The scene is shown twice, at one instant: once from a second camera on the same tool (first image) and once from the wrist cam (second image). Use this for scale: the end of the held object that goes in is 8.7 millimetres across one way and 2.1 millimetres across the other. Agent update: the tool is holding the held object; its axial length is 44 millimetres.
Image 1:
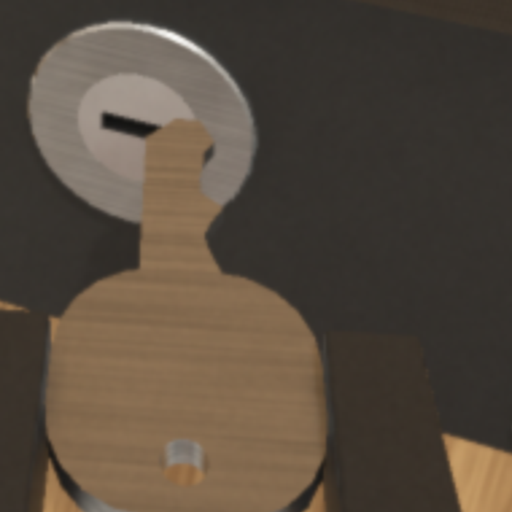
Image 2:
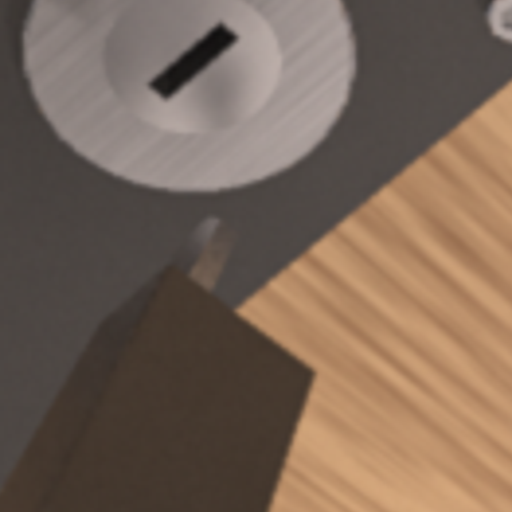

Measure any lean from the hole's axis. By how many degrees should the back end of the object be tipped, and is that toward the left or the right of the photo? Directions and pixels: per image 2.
13.3°, toward the right.
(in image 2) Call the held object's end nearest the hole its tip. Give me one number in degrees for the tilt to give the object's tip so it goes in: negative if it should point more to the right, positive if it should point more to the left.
+13.3°
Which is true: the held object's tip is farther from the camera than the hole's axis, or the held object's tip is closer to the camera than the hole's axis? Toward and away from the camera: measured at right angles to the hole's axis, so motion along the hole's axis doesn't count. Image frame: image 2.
Farther
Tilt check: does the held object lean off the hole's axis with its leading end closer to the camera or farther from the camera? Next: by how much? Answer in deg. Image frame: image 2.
Closer, 5.0°
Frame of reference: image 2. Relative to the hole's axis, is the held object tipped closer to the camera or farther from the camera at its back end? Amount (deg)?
Farther, 5.0°
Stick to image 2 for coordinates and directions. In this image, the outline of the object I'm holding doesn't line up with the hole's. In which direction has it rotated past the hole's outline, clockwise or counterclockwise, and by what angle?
Counterclockwise, 4.7°.
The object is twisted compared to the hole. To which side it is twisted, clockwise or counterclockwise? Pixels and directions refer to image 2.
Counterclockwise
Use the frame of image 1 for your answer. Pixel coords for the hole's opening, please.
(138, 128)
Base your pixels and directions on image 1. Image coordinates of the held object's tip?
(187, 126)
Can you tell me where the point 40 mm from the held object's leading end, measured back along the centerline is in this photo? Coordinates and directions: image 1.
(183, 485)
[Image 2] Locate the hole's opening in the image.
(193, 61)
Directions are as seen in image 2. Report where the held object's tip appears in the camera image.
(209, 233)
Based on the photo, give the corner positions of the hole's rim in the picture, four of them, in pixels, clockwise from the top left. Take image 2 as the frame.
(145, 84), (220, 20), (241, 37), (166, 101)
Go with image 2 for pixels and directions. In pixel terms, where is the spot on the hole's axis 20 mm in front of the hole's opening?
(173, 181)
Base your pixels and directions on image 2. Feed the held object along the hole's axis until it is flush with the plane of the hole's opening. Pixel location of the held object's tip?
(216, 172)
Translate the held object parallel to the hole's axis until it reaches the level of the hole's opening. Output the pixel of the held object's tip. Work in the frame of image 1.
(204, 75)
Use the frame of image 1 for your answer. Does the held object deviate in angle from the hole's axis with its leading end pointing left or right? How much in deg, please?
Left, 13.1°
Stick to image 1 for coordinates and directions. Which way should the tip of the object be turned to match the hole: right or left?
Right
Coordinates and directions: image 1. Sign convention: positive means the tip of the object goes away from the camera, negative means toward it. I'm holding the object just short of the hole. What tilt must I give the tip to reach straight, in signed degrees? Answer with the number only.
5.4
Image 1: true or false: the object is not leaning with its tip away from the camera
true
